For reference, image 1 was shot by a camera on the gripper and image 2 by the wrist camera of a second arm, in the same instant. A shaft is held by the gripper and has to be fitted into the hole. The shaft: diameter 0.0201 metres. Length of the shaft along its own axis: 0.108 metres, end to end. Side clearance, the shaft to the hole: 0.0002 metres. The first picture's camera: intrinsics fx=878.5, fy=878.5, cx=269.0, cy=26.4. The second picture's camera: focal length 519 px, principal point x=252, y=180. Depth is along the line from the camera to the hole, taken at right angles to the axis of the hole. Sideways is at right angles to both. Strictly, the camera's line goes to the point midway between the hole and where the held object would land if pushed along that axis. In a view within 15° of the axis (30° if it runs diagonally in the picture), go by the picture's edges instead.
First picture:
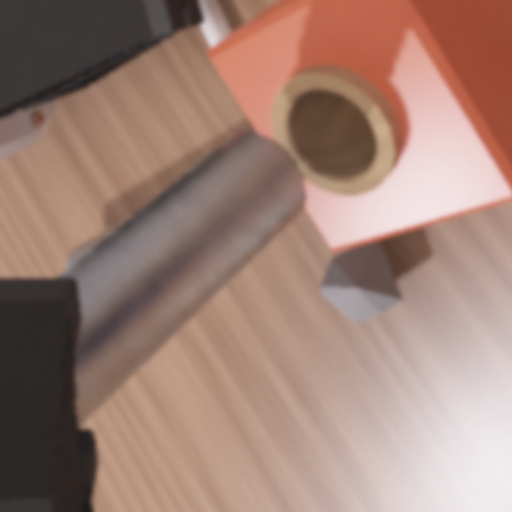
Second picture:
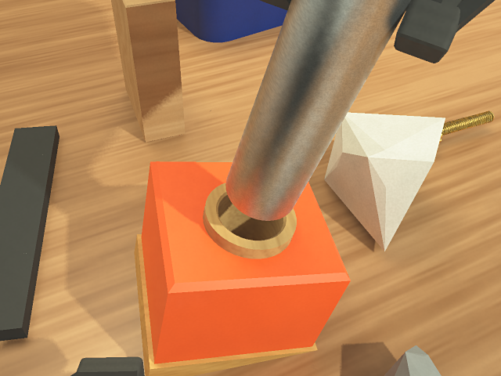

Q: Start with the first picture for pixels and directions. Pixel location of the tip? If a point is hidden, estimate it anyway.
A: x=271, y=169
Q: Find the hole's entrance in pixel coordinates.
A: x=330, y=136
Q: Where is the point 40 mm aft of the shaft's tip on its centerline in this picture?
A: x=122, y=301
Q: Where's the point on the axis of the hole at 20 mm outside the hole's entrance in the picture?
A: x=280, y=187
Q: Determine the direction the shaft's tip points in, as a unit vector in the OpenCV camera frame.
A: [0.62, -0.44, 0.65]
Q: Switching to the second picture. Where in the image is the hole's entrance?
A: x=251, y=212
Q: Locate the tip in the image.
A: x=259, y=193
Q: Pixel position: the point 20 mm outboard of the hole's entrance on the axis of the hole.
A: x=267, y=164
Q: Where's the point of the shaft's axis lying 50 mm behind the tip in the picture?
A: x=324, y=52
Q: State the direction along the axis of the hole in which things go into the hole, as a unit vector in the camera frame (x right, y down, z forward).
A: [-0.22, 0.72, 0.66]
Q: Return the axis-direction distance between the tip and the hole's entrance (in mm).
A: 14 mm
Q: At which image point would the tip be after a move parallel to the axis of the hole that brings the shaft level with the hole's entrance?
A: x=248, y=226
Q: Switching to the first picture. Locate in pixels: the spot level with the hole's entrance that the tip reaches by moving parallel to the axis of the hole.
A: x=305, y=135
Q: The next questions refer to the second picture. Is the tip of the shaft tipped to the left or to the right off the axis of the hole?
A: left
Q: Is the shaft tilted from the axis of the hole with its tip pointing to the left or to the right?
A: left
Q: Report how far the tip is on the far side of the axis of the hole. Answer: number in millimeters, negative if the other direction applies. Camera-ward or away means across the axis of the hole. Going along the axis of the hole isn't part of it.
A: -6
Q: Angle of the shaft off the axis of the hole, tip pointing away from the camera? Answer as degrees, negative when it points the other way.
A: 9
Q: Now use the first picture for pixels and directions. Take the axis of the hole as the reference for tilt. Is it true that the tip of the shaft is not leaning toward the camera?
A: No
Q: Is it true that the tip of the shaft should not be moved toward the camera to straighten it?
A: Yes
